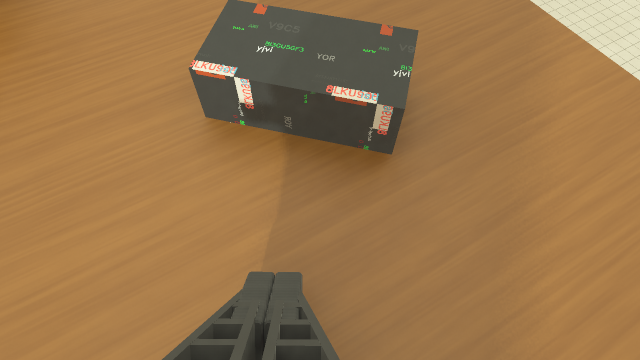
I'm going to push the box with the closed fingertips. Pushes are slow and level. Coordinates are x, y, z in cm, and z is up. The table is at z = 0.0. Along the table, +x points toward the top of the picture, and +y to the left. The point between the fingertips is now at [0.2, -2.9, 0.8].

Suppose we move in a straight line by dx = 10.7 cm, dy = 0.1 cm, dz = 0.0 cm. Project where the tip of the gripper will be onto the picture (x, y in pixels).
[285, 75]

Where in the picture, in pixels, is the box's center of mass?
[308, 75]

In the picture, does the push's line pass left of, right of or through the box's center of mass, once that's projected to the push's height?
Left of it

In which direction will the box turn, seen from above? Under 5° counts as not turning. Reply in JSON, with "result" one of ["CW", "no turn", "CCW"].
{"result": "CW"}

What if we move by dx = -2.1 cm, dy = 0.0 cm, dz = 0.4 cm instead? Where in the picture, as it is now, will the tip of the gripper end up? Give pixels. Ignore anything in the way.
[270, 350]

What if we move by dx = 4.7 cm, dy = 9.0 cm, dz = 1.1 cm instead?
[50, 160]

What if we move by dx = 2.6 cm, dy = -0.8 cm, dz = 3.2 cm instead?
[297, 182]
